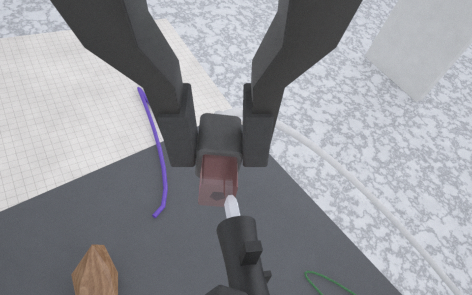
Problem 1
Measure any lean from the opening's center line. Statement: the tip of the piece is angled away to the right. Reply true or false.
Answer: false
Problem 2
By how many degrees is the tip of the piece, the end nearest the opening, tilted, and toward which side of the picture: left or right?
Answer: 9.2° to the left
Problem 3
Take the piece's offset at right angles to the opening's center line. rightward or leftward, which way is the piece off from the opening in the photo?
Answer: rightward
